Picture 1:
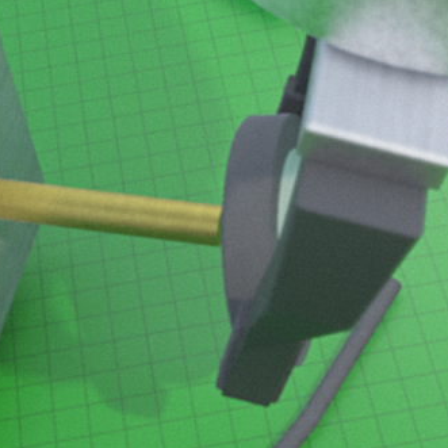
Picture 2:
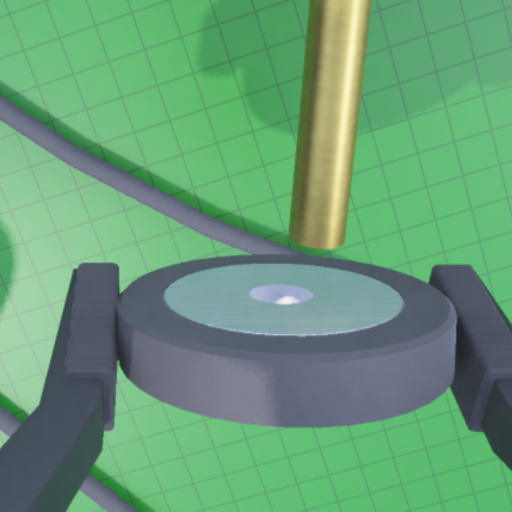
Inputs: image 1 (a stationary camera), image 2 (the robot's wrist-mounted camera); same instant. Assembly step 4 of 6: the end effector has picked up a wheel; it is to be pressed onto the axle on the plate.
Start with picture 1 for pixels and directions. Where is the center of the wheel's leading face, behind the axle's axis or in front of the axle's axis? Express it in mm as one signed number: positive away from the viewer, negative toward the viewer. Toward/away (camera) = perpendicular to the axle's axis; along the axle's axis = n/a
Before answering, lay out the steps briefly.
Picture 1: leading end at x=252, y=240, axle at x=221, y=226
Picture 2: leading end at x=280, y=293, axle at x=316, y=238
Let g be the gap along the axis, d the offset away from picture 1's camera, and s the offset downward in picture 1
s ≈ 2.2 mm
In picture 1 it looks 6.8 mm out along the axis: 0.98 g + 0.18 d = 6.8
In picture 2 it looks 9.3 mm out along the axis: 0.94 g - 0.32 d - 0.14 s = 9.3
Solving: g = 8.1 mm, d = -6.3 mm
Answer: -6.3
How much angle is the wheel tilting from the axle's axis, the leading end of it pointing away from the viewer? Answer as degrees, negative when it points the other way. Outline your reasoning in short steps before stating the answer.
If it were straight, the wheel would be seen about 81° from end-on
It's seen about 76° from end-on
Its back end leans 81 - 76 = 5° toward the viewer, so its leading end points away from the viewer
Answer: 5
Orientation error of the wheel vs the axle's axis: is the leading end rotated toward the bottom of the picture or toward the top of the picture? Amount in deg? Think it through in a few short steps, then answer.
Leading end at x=252, y=240
10 mm back along its center line: x=300, y=240
If it were straight, that would be at x=300, y=246
The difference has a component of 6.6 px toward the top of the picture
At about 4.9 px/mm, that's 6.6 / 4.9 = 1.3 mm
Its back end leans asin(1.3 / 10) = 7° that way, so its leading end points toward the bottom of the picture
Answer: 7 deg down
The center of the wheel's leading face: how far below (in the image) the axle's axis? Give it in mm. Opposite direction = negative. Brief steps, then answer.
Leading end at x=252, y=240, axle at x=221, y=226
Gap along the axis ≈ 8.1 mm
Pushed straight on, it lands at x=214, y=236
Its miss has a component of 10.3 px toward the bottom of the picture
Scale that way ≈ 4.76 px/mm
Offset = 10.3 / 4.76 = 2.2 mm
Answer: 2.2
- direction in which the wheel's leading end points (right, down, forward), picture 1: [-0.96, 0.01, 0.28]
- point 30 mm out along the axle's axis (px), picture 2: x=299, y=403
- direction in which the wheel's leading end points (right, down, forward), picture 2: [-0.02, -0.99, -0.12]
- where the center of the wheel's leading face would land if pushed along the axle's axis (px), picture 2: x=285, y=246
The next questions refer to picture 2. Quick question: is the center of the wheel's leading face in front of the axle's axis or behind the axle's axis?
in front
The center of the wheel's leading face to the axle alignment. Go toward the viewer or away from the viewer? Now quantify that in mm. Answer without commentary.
4.9 mm away
